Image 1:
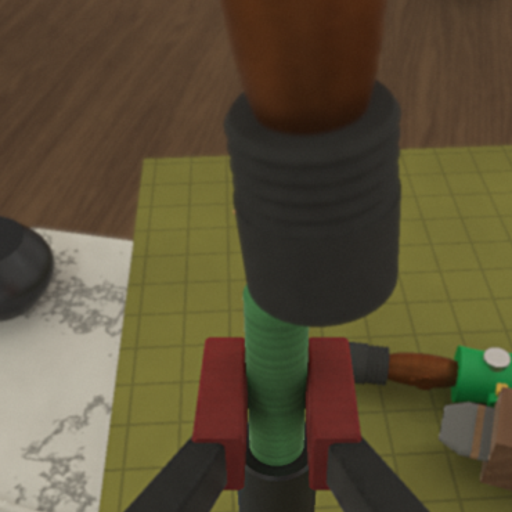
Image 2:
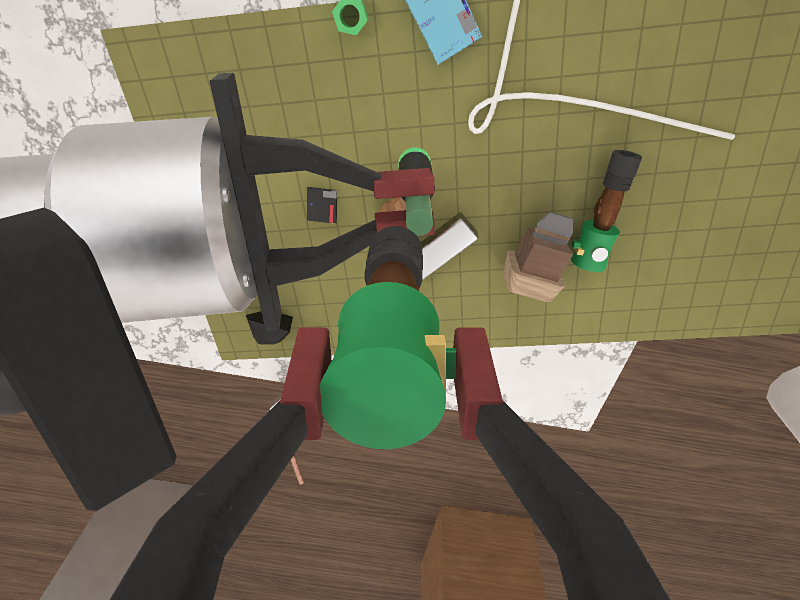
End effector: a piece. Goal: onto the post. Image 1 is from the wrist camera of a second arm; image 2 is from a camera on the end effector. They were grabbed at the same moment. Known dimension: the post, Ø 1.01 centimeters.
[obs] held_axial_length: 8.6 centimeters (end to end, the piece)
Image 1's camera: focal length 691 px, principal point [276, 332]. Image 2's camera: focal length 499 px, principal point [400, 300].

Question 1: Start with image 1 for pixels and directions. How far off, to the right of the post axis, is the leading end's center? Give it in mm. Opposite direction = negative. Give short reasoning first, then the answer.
Leading end at [321, 275], post at [276, 293]
Gap along the axis ≈ 10.8 mm
Pushed straight on, it lands at [318, 335]
Its miss has a component of 42.6 px to the right
Scale that way ≈ 6.91 px/mm
Offset = 42.6 / 6.91 = 6.2 mm
Answer: 6.2
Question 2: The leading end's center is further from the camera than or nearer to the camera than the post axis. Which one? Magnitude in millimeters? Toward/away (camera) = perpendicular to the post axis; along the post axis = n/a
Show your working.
Image 1: leading end at [321, 275], post at [276, 293]
Image 2: leading end at [395, 251], post at [419, 223]
Let g be the gap along the axis, d the offset away from image 1's camera, and s the offset to the right in image 1
s ≈ 6.2 mm
In image 1 it looks 2.2 mm out along the axis: 0.76 g + 0.65 d - 0.03 s = 2.2
In image 2 it looks -9.5 mm across the axis (right is positive): 1.0 d - 0.1 s = -9.5
Solving: g = 10.7 mm, d = -8.9 mm
Answer: 8.9 mm nearer
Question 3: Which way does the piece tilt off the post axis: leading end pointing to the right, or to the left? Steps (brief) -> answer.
Leading end at [321, 275]
30 mm back along its center line: [306, 44]
If it were straight, that would be at [335, 40]
The difference has a component of 28.6 px to the left
At about 10.14 px/mm, that's 28.6 / 10.14 = 2.8 mm
Its tail end leans asin(2.8 / 30) = 5° that way, so its leading end points to the right
Answer: Right
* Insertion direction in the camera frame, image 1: [0.00, 0.72, 0.69]
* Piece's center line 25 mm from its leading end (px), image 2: [393, 280]
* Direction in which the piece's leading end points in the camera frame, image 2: [0.03, -0.46, 0.89]
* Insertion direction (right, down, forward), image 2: [0.00, -0.54, 0.84]
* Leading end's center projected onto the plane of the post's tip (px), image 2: [395, 238]
